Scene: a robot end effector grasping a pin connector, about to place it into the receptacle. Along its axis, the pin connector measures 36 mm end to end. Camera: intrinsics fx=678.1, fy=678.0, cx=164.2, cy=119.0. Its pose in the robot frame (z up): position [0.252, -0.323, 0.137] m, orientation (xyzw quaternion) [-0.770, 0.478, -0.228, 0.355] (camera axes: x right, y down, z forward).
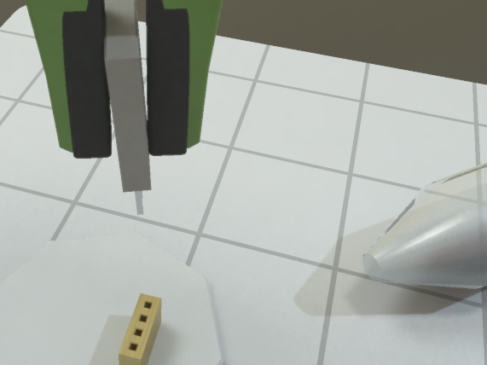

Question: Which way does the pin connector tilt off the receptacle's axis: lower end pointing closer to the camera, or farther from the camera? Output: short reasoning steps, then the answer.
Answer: If it were straight, the pin connector would be seen about 44° from end-on
It's seen about 40° from end-on
Its tail end leans 44 - 40 = 4° closer to the camera, so its lower end points farther from the camera
Answer: farther
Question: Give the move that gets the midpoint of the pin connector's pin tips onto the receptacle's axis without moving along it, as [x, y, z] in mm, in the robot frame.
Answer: [-0.8, -0.2, 0.0]
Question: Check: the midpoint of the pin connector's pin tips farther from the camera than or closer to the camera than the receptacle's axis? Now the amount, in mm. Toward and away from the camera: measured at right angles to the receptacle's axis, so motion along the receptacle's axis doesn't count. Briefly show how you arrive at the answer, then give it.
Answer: Lower end at [139, 188], receptacle at [140, 324]
Gap along the axis ≈ 40.7 mm
Pushed straight in, it lands at [141, 321]
Its miss has a component of 3.3 px farther from the camera
Scale that way ≈ 4.11 px/mm
Offset = 3.3 / 4.11 = 0.8 mm
Answer: 0.8 mm farther
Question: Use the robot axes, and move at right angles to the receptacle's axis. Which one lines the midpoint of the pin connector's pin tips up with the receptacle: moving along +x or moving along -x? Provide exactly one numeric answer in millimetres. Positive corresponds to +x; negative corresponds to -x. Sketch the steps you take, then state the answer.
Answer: Move right ≈ -0.2 mm, along [0.48, -0.88, 0.00]
Move farther from the camera ≈ -0.8 mm, along [0.88, 0.48, 0.00]
x: -0.2 × 0.48 + -0.8 × 0.88 = -0.8 mm
Answer: -0.8
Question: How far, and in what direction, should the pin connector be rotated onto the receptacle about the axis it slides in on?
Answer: 19 degrees clockwise
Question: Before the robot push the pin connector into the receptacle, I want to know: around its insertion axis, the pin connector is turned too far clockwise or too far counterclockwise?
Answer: Too far counterclockwise
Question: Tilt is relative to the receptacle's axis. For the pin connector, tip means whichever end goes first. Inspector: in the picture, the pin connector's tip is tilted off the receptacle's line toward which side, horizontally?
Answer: Right
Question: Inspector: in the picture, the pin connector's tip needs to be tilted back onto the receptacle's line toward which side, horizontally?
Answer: Left
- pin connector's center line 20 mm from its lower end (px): [129, 105]
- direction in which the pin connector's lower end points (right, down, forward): [0.04, 0.71, 0.70]
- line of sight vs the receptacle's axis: 33 degrees
